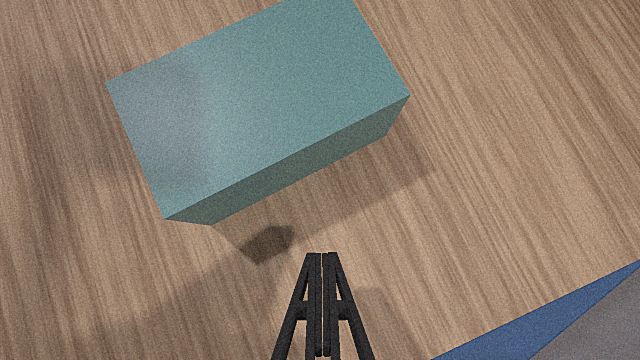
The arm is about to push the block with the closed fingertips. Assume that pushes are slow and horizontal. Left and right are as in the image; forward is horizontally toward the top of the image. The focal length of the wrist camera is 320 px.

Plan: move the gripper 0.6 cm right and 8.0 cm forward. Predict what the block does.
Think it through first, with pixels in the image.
The push goes from (321, 257) to (336, 49).
In the image, it goes mostly up.
The center of mass is at (267, 113). Projected to the push's height, it's at (260, 96).
The push's line passes right of the center of mass.
Pushing up, right of the center of mass, turns it counterclockwise.
Answer: It slides, and turns counterclockwise by about 35° (seen from above).
